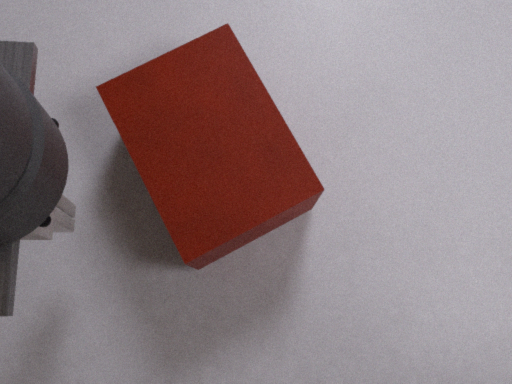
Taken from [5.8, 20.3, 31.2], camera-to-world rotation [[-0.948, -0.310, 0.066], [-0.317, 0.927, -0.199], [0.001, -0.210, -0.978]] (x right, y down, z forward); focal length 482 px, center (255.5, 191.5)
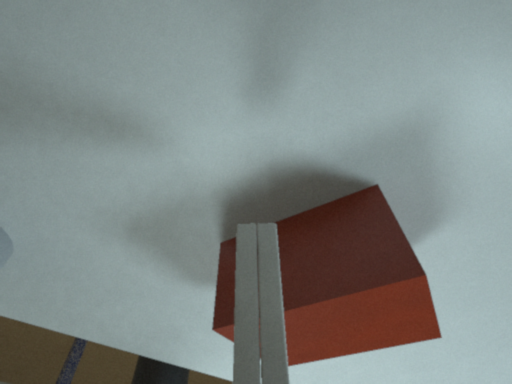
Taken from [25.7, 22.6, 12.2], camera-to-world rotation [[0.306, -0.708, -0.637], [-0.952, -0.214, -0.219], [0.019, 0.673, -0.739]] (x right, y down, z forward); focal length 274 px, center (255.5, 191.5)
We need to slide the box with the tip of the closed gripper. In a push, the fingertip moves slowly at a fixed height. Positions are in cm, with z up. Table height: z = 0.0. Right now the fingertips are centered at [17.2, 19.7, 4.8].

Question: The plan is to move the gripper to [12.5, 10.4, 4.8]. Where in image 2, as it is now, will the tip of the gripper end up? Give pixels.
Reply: [378, 307]

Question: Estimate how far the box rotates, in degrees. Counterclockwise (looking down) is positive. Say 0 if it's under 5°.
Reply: -42
